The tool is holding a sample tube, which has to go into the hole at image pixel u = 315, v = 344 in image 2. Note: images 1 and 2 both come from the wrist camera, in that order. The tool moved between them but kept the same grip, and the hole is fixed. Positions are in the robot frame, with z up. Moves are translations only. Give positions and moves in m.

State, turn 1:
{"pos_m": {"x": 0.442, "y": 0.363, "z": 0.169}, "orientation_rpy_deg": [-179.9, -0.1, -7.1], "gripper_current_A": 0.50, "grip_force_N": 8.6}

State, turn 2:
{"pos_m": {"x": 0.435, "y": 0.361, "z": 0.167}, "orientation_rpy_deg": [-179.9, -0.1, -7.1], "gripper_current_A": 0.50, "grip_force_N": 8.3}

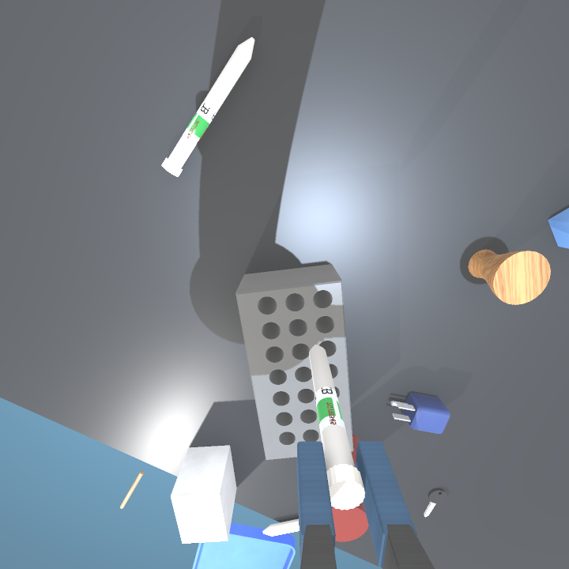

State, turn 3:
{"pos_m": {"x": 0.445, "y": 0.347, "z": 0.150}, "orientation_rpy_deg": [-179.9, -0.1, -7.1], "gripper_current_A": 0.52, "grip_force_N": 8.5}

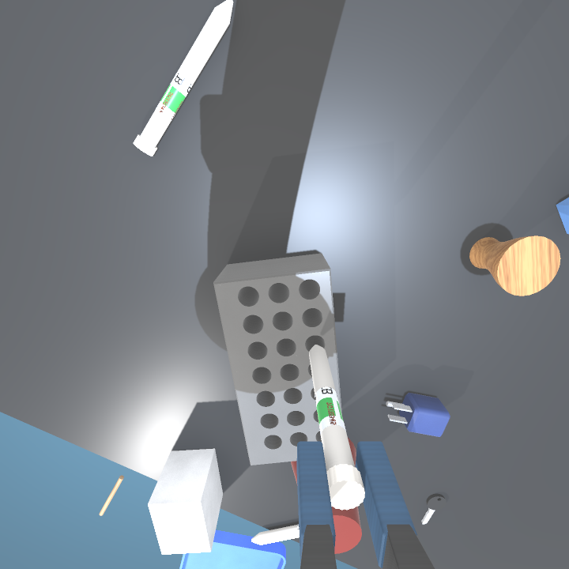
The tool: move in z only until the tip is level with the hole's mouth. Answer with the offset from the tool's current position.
{"x": 0.000, "y": 0.000, "z": -0.005}
